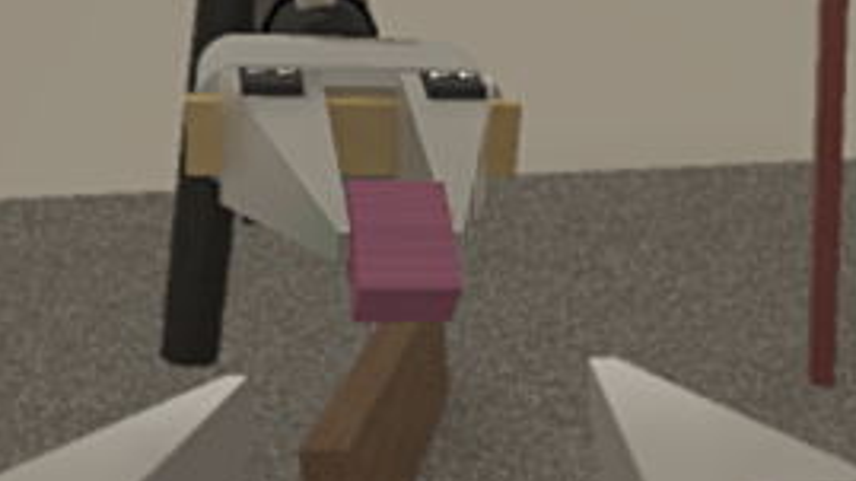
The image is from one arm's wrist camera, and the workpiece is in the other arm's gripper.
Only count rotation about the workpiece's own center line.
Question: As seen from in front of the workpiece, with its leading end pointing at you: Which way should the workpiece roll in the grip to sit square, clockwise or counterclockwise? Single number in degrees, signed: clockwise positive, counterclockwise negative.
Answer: -2
